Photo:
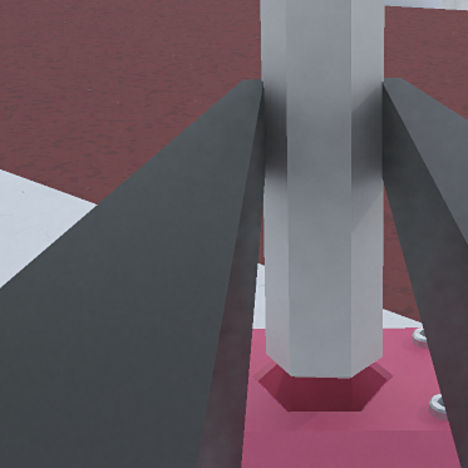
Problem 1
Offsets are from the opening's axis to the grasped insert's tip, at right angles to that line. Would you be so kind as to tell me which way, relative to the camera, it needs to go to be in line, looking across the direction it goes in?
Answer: Away from the camera
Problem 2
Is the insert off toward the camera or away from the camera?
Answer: toward the camera
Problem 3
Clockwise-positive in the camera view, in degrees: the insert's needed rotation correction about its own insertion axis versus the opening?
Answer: -5°
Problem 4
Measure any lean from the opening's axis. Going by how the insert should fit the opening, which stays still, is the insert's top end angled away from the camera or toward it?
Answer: The top end is angled 8 degrees away from the camera.
